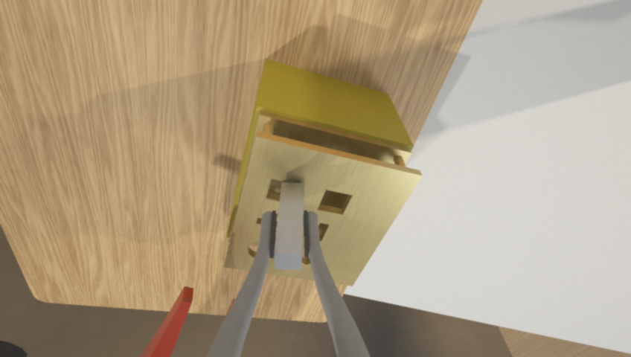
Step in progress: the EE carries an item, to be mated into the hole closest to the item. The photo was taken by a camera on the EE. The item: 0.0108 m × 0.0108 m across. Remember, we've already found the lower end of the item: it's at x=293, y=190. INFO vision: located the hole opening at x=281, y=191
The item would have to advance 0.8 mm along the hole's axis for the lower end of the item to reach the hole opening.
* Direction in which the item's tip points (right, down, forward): [0.00, -0.68, 0.73]
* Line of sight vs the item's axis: 45°

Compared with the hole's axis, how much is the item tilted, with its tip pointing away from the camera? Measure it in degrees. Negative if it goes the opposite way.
-5

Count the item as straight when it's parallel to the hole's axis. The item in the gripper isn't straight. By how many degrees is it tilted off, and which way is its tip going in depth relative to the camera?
5°, tip toward the camera

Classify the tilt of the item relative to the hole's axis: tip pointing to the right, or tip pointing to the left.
Right

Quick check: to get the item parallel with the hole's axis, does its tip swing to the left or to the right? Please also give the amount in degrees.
3° left

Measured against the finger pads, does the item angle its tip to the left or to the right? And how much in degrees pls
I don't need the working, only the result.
3° right

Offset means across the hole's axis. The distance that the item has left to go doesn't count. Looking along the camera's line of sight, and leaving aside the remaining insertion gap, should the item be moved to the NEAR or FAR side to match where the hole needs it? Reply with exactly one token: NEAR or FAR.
FAR

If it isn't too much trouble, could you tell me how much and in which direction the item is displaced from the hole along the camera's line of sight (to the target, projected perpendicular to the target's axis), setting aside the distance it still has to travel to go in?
1.5 mm toward the camera
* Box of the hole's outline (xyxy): [266, 179, 297, 203]

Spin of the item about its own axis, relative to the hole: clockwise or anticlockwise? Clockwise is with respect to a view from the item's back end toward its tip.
Anticlockwise
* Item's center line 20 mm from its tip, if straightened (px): x=293, y=220
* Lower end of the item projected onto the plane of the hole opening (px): x=293, y=189
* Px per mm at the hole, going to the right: 2.1
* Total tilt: 5°
